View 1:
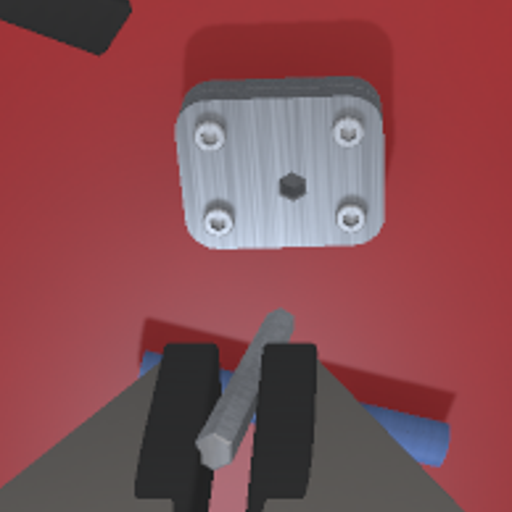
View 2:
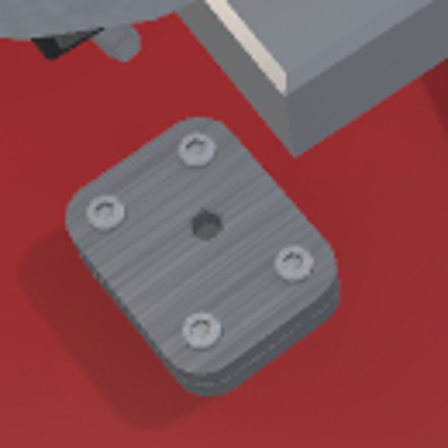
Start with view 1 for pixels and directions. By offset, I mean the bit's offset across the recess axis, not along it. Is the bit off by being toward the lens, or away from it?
Toward the lens, 2.7 mm.
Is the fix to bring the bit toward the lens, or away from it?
Away from the lens, 2.7 mm.
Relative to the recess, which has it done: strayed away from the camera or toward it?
toward
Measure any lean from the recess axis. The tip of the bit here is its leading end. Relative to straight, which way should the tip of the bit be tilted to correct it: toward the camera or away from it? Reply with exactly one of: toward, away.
toward
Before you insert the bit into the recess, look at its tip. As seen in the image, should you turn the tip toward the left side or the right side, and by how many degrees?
The left side, 7 degrees
